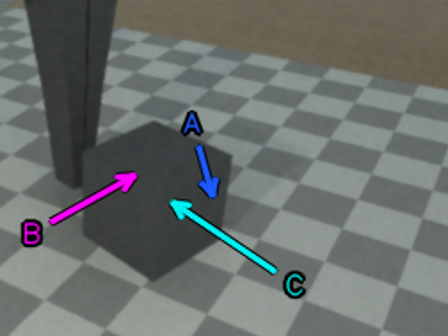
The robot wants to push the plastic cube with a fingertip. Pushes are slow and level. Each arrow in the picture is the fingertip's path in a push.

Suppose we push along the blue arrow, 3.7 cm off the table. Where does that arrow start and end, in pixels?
From [199, 147] to [212, 195]

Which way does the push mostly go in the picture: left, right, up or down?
down

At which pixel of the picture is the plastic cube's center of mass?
[153, 197]

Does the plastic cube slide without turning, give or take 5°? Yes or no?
No
